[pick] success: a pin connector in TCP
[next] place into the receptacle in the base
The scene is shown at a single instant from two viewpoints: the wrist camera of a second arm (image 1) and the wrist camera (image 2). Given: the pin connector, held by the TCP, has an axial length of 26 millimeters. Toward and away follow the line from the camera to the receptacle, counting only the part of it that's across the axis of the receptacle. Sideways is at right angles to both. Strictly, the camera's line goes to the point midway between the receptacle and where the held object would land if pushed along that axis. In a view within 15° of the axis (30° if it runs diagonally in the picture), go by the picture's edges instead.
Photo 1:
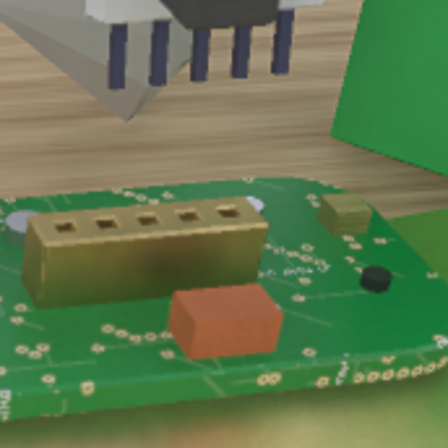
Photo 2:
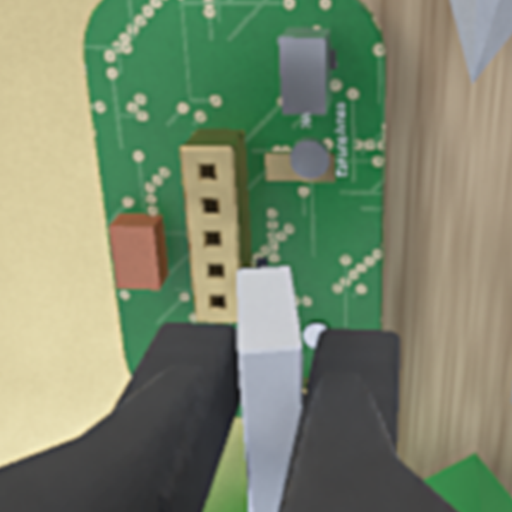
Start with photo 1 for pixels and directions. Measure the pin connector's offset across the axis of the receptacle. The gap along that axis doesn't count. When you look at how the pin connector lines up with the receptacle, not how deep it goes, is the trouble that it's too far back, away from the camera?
Yes
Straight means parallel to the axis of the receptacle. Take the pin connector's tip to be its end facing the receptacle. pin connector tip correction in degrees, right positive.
-6
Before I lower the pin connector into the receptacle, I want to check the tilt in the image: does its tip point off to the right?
Yes
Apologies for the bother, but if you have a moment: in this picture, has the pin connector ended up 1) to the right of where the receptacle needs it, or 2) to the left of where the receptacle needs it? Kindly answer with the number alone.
1
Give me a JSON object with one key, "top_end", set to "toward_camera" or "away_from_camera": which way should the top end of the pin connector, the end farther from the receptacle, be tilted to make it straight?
{"top_end": "toward_camera"}
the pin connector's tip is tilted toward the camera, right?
yes
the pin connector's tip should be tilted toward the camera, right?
no
